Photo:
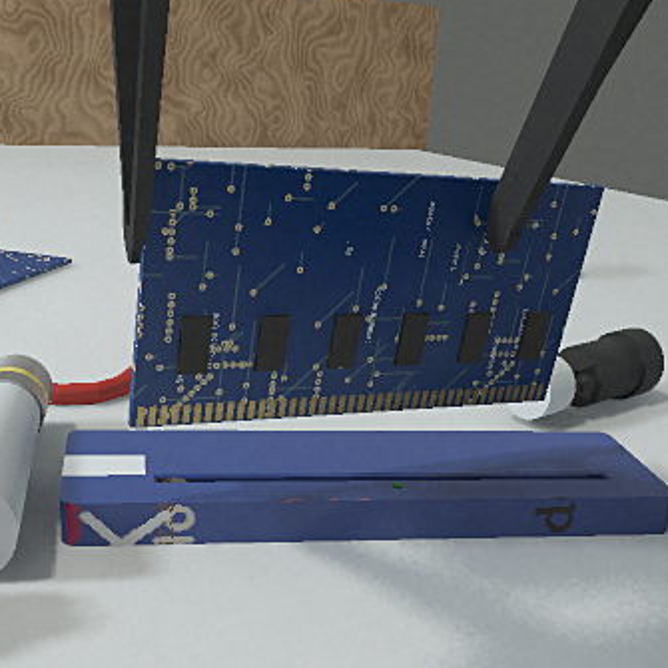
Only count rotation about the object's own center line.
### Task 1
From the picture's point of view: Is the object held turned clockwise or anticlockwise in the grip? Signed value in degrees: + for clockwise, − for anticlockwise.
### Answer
-9

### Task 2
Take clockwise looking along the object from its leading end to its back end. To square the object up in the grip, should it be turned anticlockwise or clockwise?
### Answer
Anticlockwise
